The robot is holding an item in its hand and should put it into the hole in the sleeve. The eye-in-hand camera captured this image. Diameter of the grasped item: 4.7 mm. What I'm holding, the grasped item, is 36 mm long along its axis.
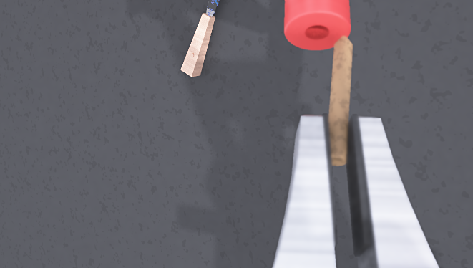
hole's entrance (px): (317, 32)
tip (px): (344, 37)
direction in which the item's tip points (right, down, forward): [0.17, -0.87, 0.47]
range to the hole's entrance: 14.0 cm
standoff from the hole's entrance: 0.1 cm
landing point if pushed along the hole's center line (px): (344, 34)
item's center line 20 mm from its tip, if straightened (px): (347, 103)
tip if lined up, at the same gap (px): (317, 35)
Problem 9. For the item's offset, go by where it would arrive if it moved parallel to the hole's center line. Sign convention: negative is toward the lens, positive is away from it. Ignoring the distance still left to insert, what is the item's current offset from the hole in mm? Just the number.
2
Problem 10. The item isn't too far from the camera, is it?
Yes, it is.
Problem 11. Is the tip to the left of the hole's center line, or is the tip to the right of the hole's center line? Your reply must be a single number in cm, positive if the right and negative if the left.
0.7
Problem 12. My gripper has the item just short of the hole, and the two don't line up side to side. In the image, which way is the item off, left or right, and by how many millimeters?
Right, 7 mm
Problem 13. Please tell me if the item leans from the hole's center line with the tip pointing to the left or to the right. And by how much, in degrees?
right, 5°
